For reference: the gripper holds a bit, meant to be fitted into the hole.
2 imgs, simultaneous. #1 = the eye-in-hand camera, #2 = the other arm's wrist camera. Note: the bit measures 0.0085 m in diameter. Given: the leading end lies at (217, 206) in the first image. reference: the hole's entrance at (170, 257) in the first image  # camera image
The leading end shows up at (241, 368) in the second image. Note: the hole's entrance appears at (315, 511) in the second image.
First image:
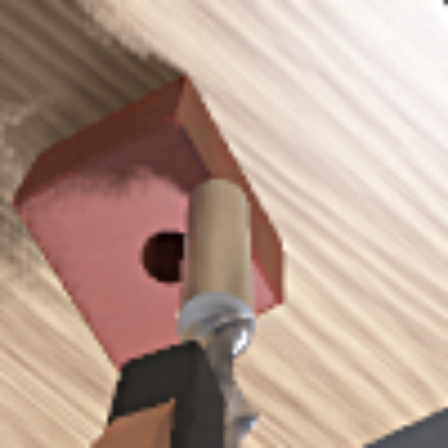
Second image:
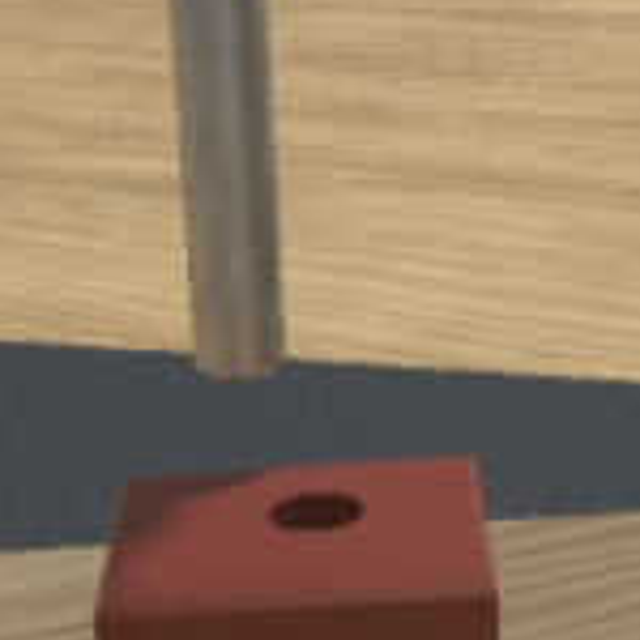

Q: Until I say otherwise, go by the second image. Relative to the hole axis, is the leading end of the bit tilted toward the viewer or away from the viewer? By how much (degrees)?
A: Toward, 2°
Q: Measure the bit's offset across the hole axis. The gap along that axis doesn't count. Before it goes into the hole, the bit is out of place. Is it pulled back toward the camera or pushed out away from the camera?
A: Pushed out
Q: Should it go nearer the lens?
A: Yes
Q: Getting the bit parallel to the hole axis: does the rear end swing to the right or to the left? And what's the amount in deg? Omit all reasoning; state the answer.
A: Left, 1°
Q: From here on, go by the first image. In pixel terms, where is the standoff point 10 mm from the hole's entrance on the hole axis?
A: (164, 283)
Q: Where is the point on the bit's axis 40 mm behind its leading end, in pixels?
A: (215, 326)
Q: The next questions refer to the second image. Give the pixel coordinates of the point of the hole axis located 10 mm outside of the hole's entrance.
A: (309, 405)
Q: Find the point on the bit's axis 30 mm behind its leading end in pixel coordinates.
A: (220, 23)
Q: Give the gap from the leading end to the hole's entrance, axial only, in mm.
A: 9.5 mm
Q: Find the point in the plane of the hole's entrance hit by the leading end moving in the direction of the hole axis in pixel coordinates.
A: (248, 464)
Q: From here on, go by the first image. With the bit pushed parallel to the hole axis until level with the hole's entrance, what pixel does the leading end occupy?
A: (220, 185)
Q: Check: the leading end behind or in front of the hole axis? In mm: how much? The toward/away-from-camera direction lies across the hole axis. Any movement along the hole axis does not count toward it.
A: In front, 12.4 mm
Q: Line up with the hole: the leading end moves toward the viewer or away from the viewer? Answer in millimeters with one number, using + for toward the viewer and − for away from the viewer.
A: -12.4
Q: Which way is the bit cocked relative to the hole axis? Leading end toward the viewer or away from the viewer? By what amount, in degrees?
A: Away, 1°
